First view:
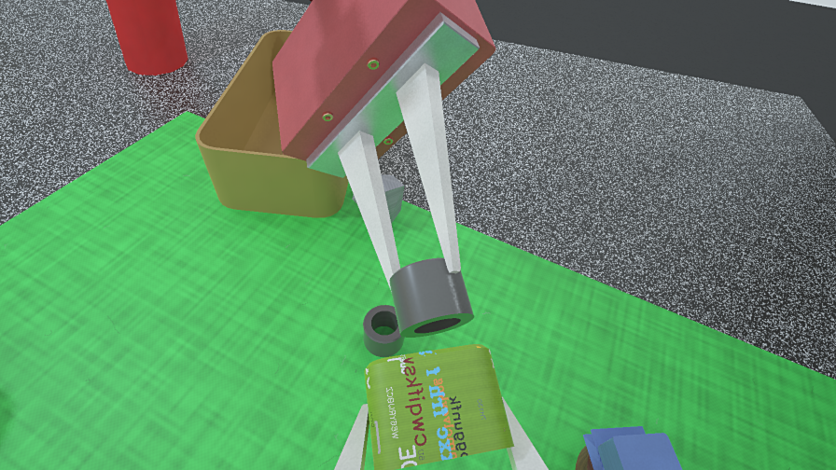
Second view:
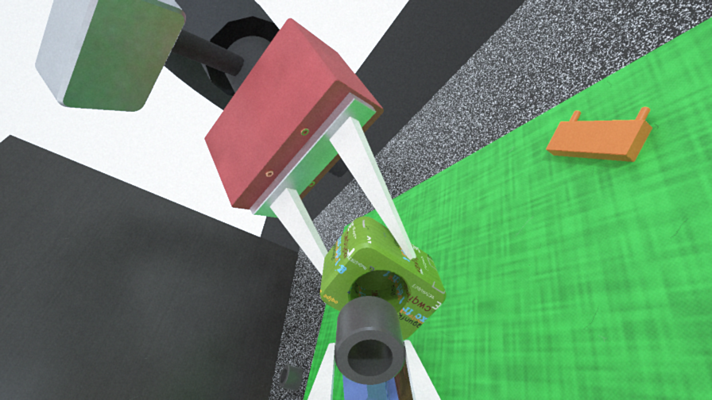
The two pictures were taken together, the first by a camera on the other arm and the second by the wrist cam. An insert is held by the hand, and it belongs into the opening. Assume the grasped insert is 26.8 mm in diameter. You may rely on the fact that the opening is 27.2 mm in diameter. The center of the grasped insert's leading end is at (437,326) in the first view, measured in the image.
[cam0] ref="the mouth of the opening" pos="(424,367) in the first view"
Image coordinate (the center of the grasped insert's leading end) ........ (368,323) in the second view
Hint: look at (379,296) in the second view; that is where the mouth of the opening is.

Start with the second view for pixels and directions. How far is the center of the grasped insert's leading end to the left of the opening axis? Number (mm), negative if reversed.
6
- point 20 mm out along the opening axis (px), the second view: (383,327)
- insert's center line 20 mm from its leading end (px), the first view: (424,273)
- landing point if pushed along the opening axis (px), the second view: (366,303)
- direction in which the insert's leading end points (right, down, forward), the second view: [0.00, -0.30, 0.95]

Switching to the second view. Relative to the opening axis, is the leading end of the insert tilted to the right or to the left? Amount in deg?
0°

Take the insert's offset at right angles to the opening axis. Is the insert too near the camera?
No

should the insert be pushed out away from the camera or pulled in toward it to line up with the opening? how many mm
pulled in toward the camera, 3 mm
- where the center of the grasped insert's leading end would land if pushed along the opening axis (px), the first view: (444,362)
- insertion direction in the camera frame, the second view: [-0.01, -0.38, 0.92]
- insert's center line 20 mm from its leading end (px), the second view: (370,357)
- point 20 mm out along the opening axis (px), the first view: (414,311)

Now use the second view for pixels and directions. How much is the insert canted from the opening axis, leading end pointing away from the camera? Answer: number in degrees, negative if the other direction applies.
5

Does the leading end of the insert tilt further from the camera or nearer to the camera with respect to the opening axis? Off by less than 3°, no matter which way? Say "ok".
further
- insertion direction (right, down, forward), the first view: [0.17, 0.86, -0.48]
